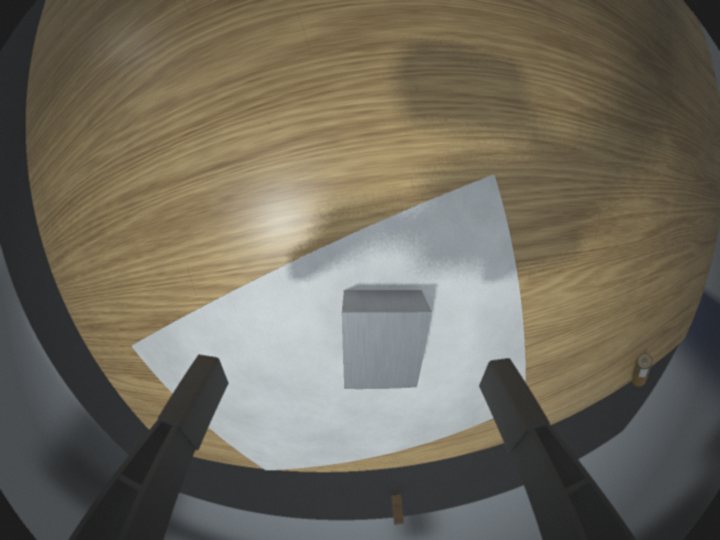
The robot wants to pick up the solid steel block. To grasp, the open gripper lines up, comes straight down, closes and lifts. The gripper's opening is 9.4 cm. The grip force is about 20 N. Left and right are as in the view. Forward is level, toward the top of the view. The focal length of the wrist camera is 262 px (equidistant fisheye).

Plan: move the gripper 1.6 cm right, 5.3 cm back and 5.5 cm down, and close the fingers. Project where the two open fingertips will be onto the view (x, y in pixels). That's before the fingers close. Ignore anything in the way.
(306, 372) and (452, 370)

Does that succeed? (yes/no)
yes

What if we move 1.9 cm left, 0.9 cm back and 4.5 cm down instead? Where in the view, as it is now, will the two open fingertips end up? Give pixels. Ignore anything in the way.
(231, 321) and (410, 326)

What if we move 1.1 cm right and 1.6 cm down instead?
(264, 346) and (492, 344)
